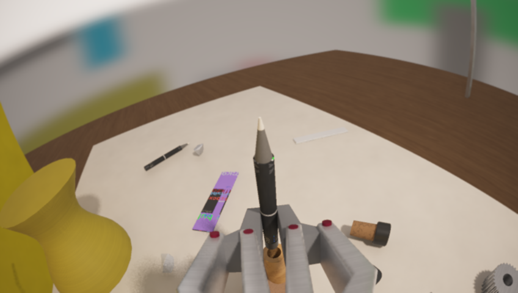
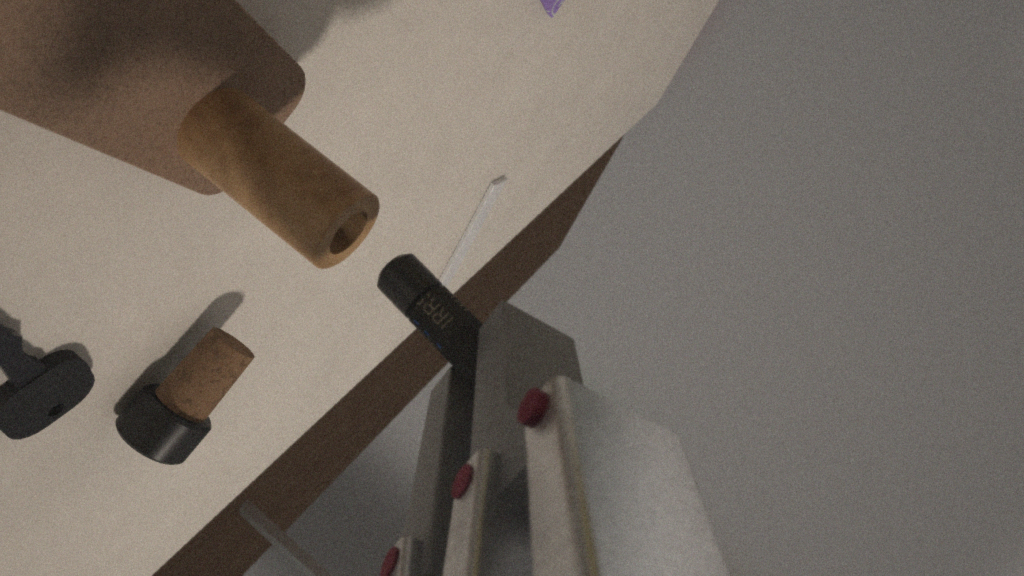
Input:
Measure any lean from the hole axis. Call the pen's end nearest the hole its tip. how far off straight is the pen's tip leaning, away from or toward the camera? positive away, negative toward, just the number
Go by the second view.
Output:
+4°
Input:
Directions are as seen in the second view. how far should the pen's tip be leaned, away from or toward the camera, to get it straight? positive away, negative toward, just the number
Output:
-4°
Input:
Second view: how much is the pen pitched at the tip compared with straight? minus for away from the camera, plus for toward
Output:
-4°
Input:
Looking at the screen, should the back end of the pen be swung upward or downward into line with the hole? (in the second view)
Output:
upward
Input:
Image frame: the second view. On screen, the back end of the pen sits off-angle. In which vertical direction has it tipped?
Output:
Down
